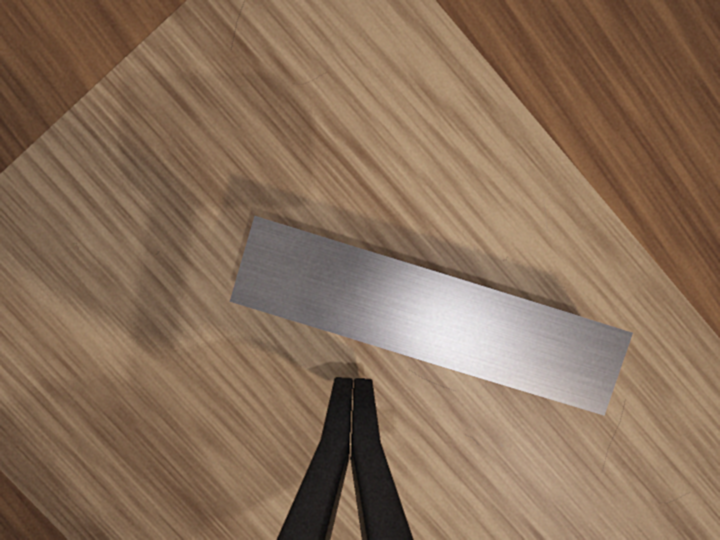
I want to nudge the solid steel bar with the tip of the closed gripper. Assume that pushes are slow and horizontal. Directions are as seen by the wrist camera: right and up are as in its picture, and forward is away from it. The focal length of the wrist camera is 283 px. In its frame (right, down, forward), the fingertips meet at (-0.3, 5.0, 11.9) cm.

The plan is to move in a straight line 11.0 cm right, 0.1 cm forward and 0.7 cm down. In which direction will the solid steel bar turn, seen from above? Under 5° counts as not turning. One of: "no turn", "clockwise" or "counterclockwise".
no turn

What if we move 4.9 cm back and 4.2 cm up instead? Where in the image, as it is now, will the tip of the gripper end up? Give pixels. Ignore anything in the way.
(346, 302)

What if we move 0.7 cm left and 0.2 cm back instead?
(335, 391)

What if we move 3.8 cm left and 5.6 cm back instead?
(177, 495)
